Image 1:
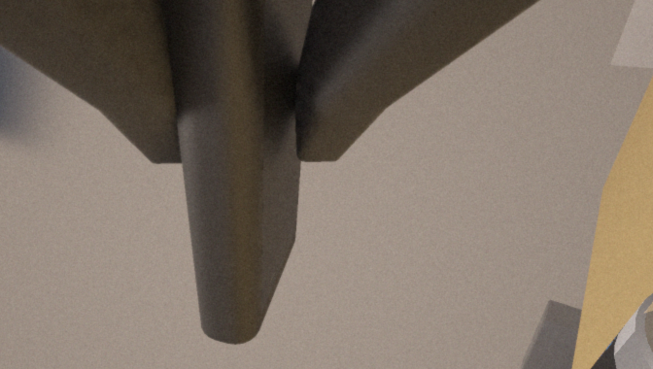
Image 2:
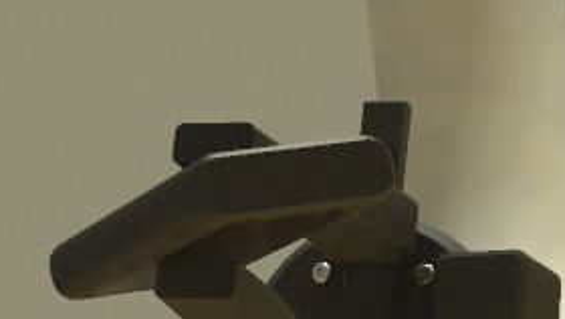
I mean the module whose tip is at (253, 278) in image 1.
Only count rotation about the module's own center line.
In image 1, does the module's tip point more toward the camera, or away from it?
Away
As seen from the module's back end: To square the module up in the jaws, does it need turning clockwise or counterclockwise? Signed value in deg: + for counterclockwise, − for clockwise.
+20
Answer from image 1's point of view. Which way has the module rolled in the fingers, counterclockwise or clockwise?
Clockwise
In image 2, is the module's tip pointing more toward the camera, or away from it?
Toward
